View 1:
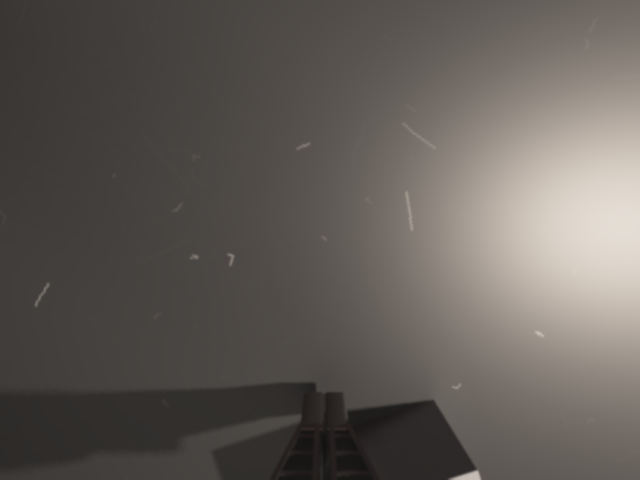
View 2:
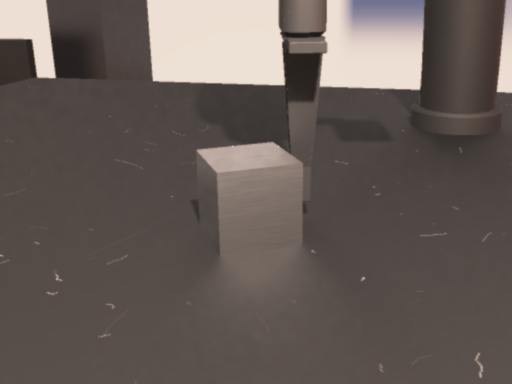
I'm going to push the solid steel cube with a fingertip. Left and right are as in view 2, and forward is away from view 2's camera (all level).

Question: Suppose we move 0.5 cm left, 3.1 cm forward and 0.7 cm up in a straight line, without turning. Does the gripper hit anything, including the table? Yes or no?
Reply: No
